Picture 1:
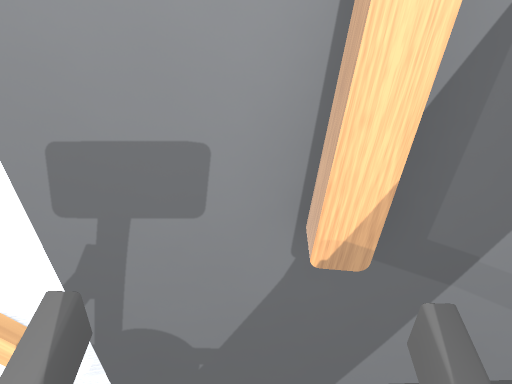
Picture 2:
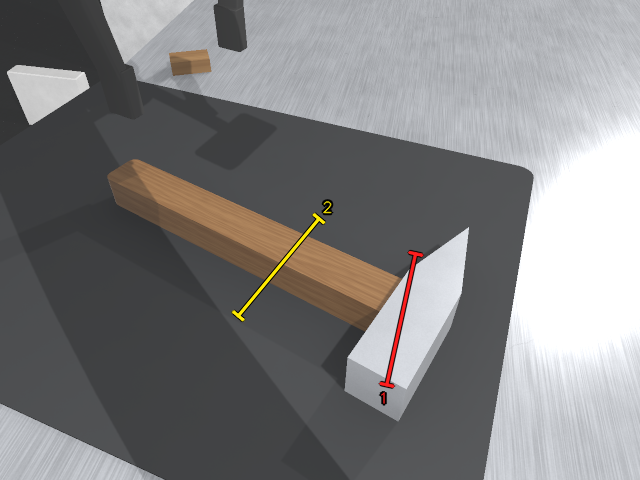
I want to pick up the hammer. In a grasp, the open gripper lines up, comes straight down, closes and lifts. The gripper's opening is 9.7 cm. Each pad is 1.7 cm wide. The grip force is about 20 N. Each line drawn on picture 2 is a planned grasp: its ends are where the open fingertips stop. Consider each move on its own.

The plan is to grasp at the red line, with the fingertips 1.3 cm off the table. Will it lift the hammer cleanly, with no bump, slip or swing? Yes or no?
No

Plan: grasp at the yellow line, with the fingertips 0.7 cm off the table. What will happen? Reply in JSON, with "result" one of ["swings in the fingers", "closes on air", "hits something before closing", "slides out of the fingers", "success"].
{"result": "swings in the fingers"}

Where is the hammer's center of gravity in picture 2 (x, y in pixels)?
(393, 311)
